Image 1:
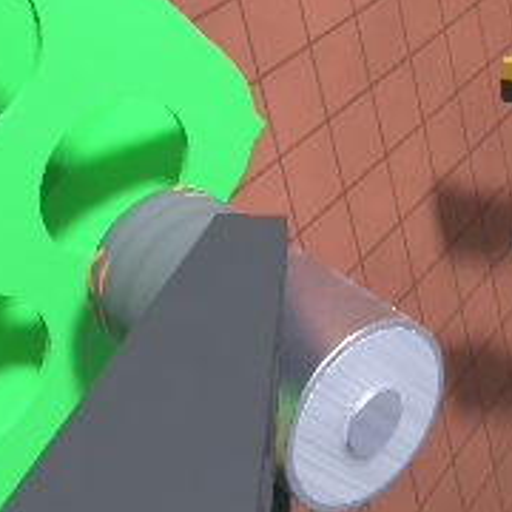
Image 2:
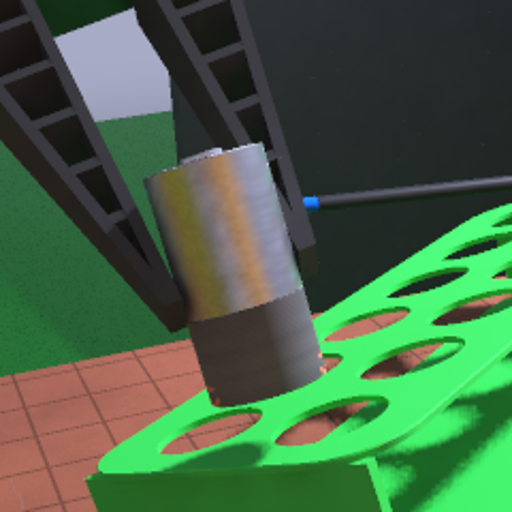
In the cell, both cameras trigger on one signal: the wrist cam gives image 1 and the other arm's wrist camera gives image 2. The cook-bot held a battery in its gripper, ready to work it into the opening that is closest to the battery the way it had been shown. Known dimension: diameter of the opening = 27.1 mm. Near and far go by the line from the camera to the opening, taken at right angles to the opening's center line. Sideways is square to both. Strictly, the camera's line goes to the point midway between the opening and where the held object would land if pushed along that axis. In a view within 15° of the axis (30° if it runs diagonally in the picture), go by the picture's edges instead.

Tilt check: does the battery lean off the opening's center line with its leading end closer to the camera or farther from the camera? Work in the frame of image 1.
Farther
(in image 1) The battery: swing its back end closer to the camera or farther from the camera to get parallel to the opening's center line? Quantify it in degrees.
4° farther
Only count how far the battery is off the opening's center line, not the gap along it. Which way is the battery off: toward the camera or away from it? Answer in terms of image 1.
Away from the camera, 7.8 mm.
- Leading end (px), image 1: (163, 264)
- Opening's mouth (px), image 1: (118, 177)
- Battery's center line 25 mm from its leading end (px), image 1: (255, 332)
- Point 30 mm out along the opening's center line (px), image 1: (234, 254)
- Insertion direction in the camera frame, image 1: [-0.71, -0.29, 0.64]
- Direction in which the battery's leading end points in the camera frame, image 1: [-0.67, -0.25, 0.69]
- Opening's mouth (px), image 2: (329, 419)
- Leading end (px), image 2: (268, 388)
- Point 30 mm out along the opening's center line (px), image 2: (287, 290)
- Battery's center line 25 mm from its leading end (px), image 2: (236, 276)
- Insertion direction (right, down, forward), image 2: [0.33, 0.91, 0.26]
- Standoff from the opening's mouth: 11.5 mm
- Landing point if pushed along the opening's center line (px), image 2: (285, 436)
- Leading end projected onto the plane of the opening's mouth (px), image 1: (122, 234)
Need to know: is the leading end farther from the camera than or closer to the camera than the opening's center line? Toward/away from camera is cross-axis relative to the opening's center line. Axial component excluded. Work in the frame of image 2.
Closer
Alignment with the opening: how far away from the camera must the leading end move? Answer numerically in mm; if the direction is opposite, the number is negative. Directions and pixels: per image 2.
1.5
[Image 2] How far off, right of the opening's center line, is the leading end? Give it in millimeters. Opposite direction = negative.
-10.3
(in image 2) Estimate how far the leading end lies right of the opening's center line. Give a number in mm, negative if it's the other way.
-10.3
